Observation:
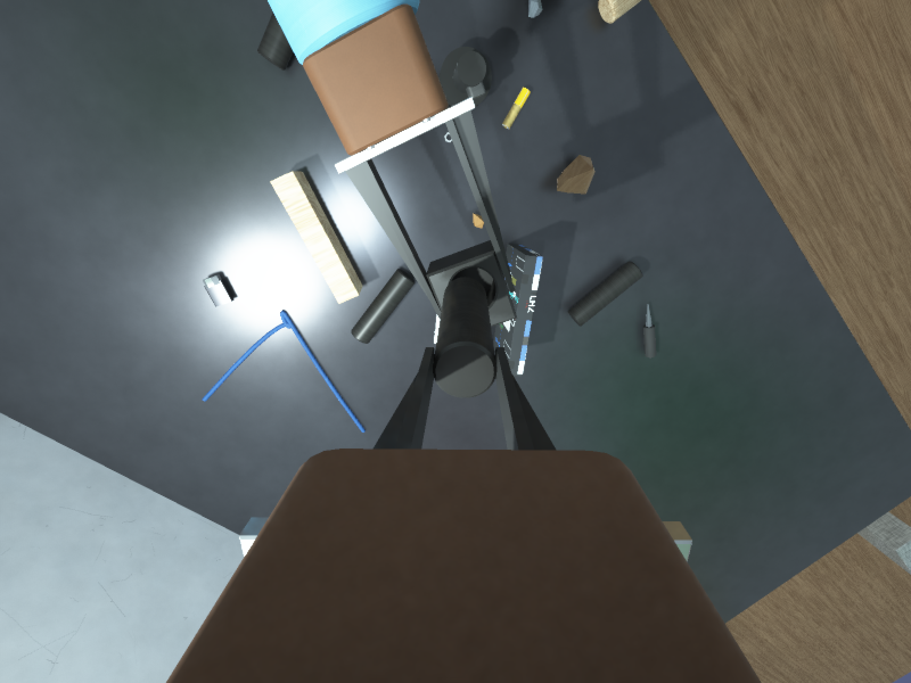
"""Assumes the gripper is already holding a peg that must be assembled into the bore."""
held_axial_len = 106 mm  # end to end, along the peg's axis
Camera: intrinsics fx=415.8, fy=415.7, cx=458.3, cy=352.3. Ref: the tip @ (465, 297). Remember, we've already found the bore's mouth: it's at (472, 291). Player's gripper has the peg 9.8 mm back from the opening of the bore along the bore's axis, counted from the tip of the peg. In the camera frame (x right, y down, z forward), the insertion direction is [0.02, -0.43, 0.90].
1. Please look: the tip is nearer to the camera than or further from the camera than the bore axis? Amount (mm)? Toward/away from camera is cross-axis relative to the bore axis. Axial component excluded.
1.0 mm further
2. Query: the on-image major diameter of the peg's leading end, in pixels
38
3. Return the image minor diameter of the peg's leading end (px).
36
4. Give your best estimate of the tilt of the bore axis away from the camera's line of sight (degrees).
17.3
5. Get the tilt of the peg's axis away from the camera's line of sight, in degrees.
18.1
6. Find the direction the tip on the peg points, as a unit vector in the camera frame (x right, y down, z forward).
[0.02, -0.43, 0.90]
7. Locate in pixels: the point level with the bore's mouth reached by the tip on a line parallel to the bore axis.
(465, 292)
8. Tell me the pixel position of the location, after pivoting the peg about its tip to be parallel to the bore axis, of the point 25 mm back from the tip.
(465, 309)
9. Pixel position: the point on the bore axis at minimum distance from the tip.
(472, 295)
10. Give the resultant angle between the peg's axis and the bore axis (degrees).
0.0
